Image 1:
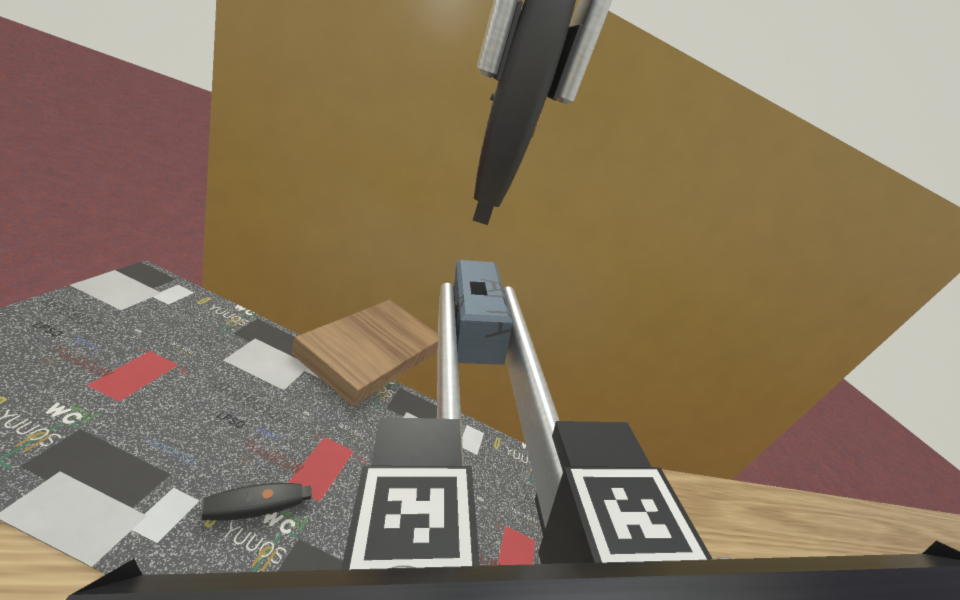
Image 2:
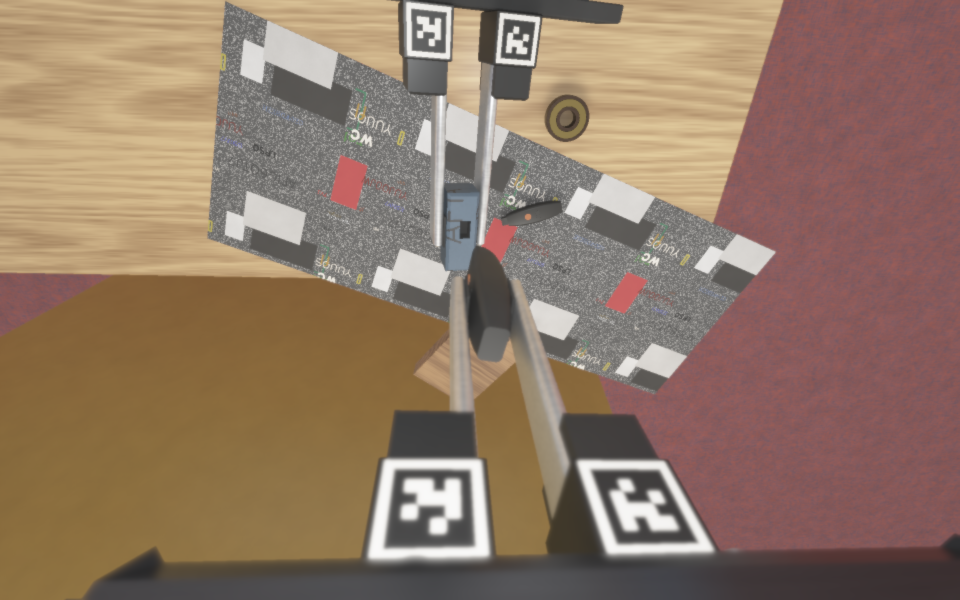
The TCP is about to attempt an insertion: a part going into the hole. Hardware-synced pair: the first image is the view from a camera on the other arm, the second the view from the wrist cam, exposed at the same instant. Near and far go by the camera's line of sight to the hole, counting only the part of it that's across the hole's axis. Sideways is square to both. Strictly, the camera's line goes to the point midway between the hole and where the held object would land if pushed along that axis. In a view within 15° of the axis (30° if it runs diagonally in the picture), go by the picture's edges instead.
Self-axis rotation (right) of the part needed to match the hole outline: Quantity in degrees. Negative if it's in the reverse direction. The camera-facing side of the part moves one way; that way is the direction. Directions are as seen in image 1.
10
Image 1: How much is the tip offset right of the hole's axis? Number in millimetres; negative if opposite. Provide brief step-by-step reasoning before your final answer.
Tip at [481, 218], hole at [478, 288]
Gap along the axis ≈ 21.1 mm
Pushed straight in, it lands at [473, 283]
Its miss has a component of 5.4 px left
Scale that way ≈ 3.22 px/mm
Offset = 5.4 / 3.22 = 1.7 mm
Answer: -1.7
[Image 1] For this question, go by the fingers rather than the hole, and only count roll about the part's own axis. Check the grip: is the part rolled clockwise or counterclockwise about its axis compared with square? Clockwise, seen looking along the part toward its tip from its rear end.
clockwise
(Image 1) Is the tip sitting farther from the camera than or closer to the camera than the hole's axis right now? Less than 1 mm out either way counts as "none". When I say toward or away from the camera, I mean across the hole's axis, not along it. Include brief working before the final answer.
Image 1: tip at [481, 218], hole at [478, 288]
Image 2: tip at [478, 255], hole at [465, 229]
Let g be the gap along the axis, d the offset away from image 1's camera, and s the offset to the right in image 1
s ≈ -1.7 mm
In image 1 it looks 19.9 mm out along the axis: 0.89 g + 0.46 d = 19.9
In image 2 it looks -0.2 mm across the axis (right is positive): -0.61 d - 0.79 s = -0.2
Solving: g = 21.1 mm, d = 2.5 mm
Answer: farther
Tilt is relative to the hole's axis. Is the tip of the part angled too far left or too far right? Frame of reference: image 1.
Too far left
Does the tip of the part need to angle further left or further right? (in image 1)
Further right
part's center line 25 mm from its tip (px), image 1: [509, 128]
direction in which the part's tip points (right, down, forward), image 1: [-0.29, 0.82, 0.49]
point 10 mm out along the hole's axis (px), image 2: [469, 238]
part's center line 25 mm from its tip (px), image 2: [483, 282]
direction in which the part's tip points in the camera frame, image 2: [-0.07, -0.49, 0.87]
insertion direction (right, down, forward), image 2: [-0.24, -0.52, 0.82]
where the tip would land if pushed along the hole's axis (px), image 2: [467, 235]
